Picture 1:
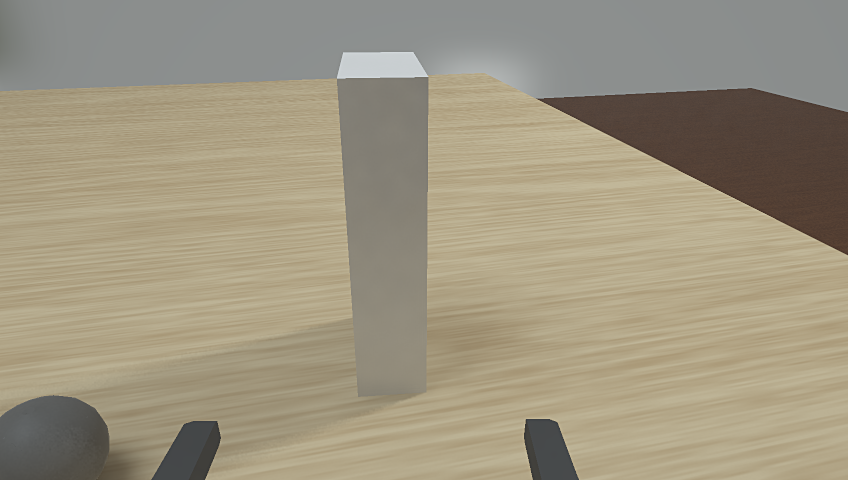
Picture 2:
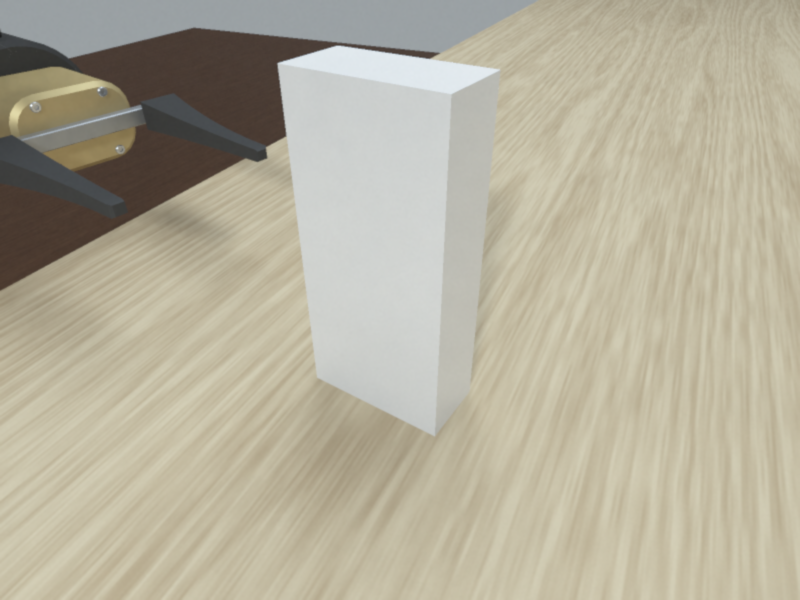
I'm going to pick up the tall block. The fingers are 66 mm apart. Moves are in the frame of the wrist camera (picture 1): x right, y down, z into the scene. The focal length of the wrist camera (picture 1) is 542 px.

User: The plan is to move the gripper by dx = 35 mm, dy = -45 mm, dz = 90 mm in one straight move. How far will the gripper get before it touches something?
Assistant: About 81 mm

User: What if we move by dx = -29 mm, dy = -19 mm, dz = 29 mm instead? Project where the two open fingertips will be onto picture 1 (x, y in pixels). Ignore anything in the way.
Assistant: (153, 320) and (398, 319)
